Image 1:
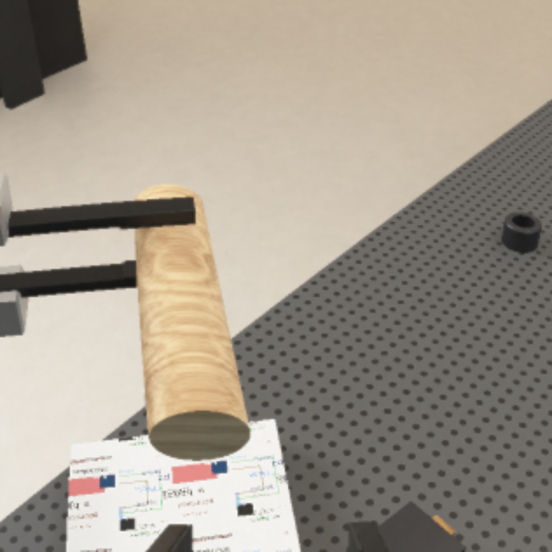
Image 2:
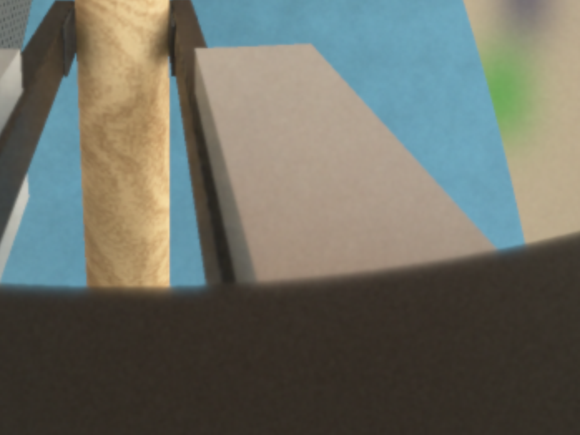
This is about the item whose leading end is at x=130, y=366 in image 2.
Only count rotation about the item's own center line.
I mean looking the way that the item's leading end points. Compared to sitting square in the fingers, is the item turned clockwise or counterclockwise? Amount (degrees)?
10° counterclockwise
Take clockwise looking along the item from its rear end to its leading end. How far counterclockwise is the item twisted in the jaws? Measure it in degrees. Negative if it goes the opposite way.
10
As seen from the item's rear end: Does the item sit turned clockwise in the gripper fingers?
no
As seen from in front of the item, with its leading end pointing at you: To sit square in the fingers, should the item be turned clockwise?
no
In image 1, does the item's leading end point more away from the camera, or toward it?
toward
